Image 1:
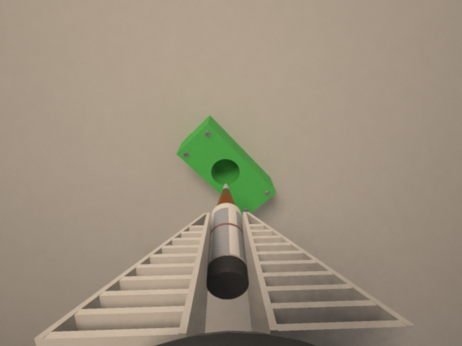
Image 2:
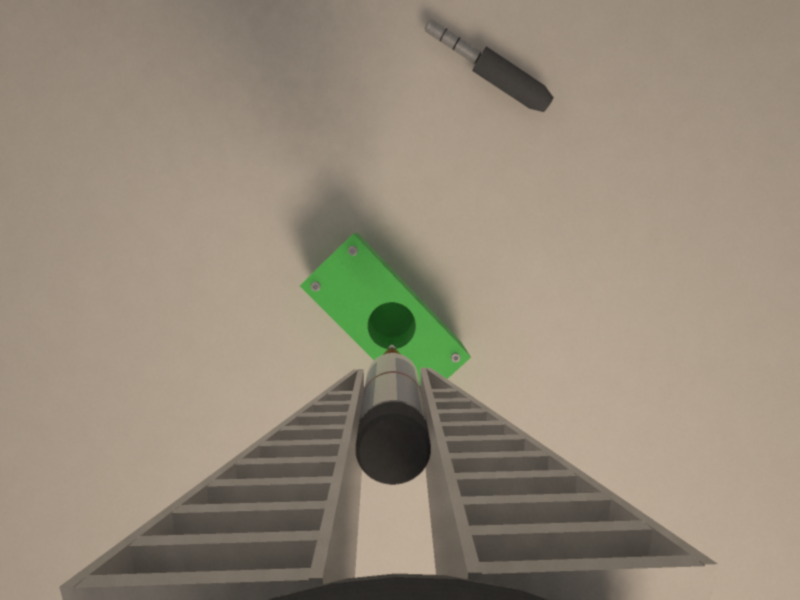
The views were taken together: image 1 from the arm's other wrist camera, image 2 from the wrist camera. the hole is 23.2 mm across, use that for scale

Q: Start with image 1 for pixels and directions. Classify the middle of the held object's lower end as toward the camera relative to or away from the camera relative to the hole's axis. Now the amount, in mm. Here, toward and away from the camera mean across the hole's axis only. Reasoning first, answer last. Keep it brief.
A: Image 1: leading end at [225, 184], hole at [225, 172]
Image 2: leading end at [391, 346], hole at [391, 326]
Let g be the gap along the axis, d the offset away from image 1's camera, and s the offset to the right in image 1
s ≈ 0.1 mm
In image 1 it looks 8.9 mm out along the axis: 0.41 g + 0.91 d = 8.9
In image 2 it looks 8.7 mm out along the axis: 0.21 g - 0.98 d - 0.01 s = 8.7
Solving: g = 28.1 mm, d = -2.9 mm
Answer: toward, 2.9 mm
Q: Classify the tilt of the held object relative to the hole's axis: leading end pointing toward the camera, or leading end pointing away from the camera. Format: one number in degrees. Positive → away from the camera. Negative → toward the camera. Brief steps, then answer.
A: Leading end at [225, 184]
50 mm back along its center line: [226, 226]
If it were straight, that would be at [226, 226]
The difference has a component of 0.0 px away from the camera
At about 1.55 px/mm, that's 0.0 / 1.55 = 0.0 mm
Its tail end leans asin(0.0 / 50) = 0° that way
Answer: 0
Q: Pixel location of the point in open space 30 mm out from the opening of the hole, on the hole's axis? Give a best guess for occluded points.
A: [225, 189]
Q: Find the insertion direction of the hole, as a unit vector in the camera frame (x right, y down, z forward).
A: [-0.03, -0.40, 0.92]
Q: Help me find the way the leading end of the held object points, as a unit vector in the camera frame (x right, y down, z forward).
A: [-0.03, -0.40, 0.91]
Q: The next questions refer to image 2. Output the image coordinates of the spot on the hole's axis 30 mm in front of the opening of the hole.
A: [392, 341]
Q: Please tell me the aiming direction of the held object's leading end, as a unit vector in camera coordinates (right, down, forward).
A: [-0.03, -0.15, 0.99]
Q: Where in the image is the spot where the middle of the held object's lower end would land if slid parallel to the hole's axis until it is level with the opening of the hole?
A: [391, 331]
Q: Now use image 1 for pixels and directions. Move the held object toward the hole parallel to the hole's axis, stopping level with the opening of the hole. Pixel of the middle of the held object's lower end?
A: [225, 169]
